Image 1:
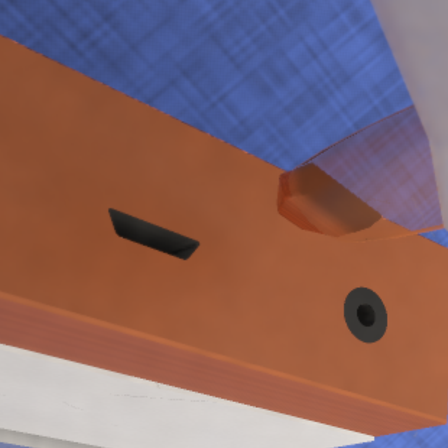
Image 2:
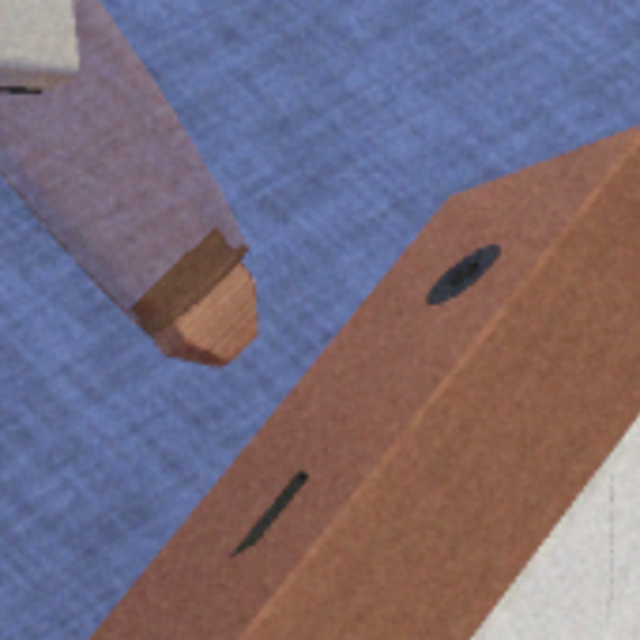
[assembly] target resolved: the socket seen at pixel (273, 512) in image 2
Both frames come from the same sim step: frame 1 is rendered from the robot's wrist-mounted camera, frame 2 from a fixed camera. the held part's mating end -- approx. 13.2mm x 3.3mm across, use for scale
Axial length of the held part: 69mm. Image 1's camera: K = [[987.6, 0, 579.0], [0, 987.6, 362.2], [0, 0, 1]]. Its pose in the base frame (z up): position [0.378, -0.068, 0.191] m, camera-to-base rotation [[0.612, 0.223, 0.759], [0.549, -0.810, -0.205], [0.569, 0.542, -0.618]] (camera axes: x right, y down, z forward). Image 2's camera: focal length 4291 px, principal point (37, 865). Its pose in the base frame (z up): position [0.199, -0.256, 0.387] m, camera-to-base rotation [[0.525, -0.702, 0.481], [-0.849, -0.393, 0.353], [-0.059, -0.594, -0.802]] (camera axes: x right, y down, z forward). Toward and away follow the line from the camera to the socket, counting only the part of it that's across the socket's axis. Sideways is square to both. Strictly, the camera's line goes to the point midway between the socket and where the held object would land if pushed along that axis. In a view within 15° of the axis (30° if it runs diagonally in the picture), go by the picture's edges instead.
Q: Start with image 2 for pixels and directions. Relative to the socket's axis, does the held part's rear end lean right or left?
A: Right
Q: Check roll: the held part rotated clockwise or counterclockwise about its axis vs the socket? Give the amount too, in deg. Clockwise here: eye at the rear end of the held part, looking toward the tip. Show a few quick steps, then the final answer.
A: Across its tip, its midline runs from (222, 367) to (259, 332)
Matched to the socket, that would run from (225, 366) to (256, 333)
So it's rolled about 10° clockwise
Answer: 10 deg clockwise
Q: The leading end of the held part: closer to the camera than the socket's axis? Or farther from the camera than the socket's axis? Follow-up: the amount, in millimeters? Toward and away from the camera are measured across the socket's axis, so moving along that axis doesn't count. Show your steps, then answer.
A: Image 2: tip at (241, 349), socket at (273, 512)
Image 1: tip at (291, 217), socket at (154, 236)
Let g be the gap along the axis, d the offset away from image 2's camera, and s the offset to the right in image 2
s ≈ 7.6 mm
In image 2 it looks 14.7 mm out along the axis: 0.95 g + 0.3 d = 14.7
In image 1 it looks 17.3 mm out along the axis: 0.57 g + 0.8 d + 0.19 s = 17.3
Solving: g = 11.9 mm, d = 11.3 mm
Answer: 11.3 mm farther
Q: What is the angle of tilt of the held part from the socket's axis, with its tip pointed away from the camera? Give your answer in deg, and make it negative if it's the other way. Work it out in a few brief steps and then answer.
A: If it were straight, the held part would be seen about 74° from end-on
It's seen about 76° from end-on
Its rear end leans 76 - 74 = 2° farther from the camera, so its tip points closer to the camera
Answer: -2
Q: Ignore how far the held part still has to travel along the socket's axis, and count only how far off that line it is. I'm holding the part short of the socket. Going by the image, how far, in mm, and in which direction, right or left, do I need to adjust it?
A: 7.6 mm, left
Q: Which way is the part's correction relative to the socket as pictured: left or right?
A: Left
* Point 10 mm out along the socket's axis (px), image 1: (197, 218)
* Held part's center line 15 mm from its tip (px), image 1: (368, 191)
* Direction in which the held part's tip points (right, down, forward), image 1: [-0.83, 0.15, 0.54]
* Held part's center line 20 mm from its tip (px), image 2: (124, 191)
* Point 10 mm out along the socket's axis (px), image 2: (212, 436)
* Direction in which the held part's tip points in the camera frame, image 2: [0.59, 0.75, 0.31]
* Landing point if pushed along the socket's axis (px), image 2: (311, 437)
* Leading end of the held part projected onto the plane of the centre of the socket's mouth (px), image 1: (240, 237)
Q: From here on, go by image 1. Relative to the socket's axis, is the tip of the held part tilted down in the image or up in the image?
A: Up
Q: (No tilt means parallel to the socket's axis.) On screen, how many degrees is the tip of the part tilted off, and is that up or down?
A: 2°, up
